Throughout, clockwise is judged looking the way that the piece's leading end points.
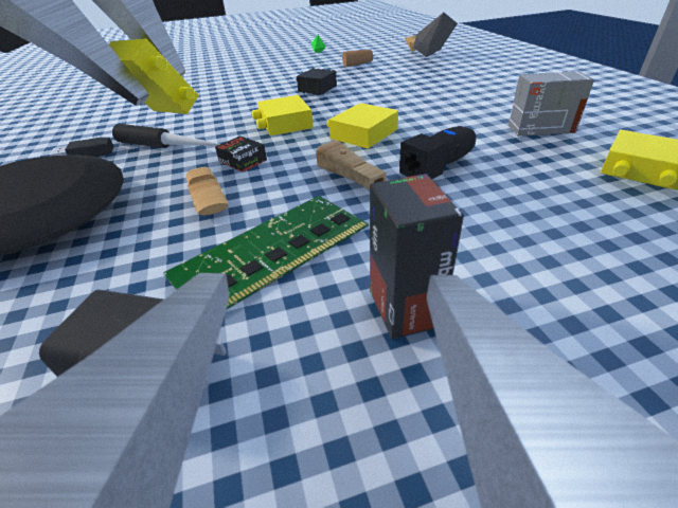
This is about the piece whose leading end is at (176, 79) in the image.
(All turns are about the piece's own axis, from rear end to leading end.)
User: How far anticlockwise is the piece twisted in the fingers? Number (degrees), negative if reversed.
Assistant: -21
